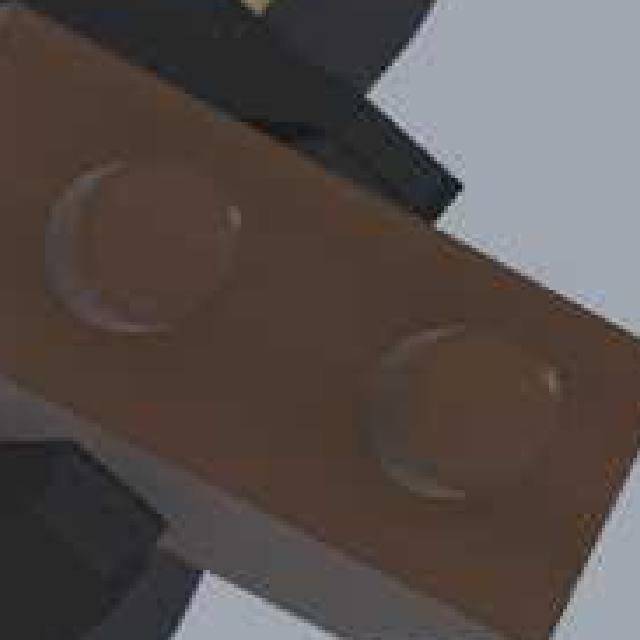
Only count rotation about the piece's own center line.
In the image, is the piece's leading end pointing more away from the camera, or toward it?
toward
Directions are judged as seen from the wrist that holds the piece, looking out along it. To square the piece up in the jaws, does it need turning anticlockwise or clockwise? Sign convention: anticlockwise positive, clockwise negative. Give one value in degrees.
+14
